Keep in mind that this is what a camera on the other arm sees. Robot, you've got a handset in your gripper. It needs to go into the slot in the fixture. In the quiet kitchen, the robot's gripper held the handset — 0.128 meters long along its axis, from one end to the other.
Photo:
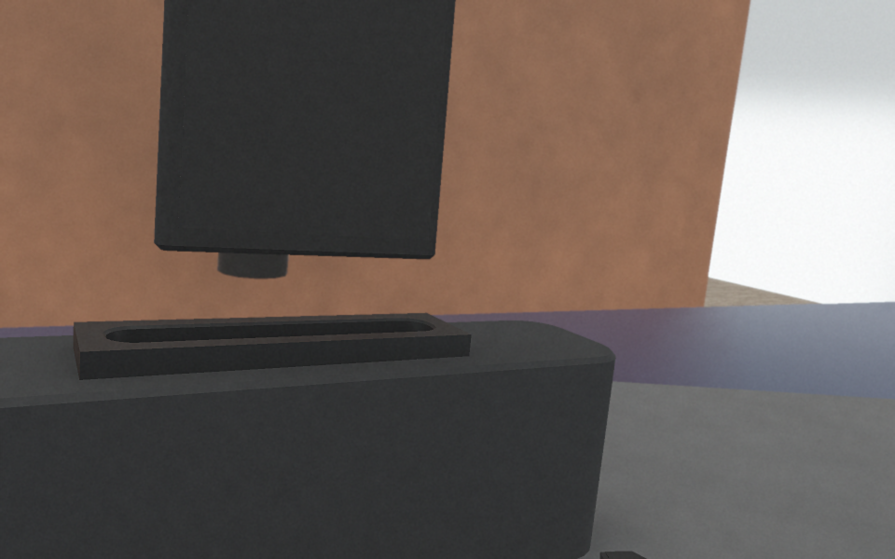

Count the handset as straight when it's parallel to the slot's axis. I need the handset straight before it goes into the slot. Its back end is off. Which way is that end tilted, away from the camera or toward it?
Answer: Away from the camera.

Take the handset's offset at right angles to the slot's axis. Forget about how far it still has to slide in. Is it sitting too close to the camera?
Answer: No

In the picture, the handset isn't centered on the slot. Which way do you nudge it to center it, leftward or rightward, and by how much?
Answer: Leftward, 4.1 mm

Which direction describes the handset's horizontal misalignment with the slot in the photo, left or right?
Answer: Right

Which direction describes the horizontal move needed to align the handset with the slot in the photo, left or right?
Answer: Left
